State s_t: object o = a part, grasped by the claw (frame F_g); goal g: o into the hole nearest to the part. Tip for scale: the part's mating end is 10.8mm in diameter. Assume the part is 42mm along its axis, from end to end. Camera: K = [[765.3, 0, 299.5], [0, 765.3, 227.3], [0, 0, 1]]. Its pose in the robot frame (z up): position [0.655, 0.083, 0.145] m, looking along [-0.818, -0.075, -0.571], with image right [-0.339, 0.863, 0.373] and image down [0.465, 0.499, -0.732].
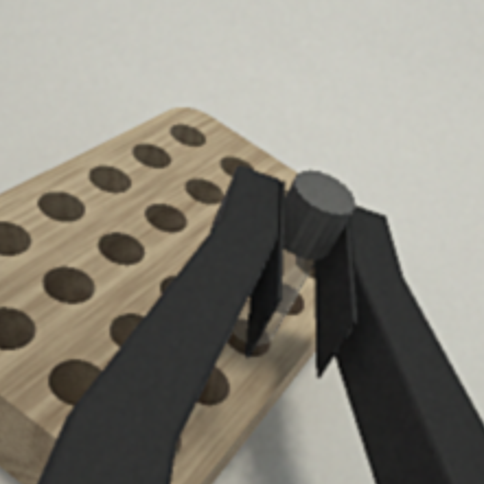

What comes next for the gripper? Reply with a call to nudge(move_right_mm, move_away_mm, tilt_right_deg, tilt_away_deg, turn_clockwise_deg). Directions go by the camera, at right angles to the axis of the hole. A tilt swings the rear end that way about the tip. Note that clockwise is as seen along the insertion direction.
nudge(0.2, 0.0, -1, 0, 0)
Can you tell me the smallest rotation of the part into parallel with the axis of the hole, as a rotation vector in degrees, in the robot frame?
[1, 0, 0]
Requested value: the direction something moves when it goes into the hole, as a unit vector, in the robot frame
[0.00, 0.00, -1.00]
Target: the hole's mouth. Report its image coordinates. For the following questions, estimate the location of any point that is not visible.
[247, 337]
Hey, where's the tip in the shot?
[251, 328]
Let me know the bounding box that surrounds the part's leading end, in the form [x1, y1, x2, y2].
[231, 312, 270, 345]
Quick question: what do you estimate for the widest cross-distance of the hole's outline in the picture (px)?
49 px
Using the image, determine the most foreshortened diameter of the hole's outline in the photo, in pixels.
34 px
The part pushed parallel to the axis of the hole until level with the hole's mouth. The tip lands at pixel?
[246, 337]
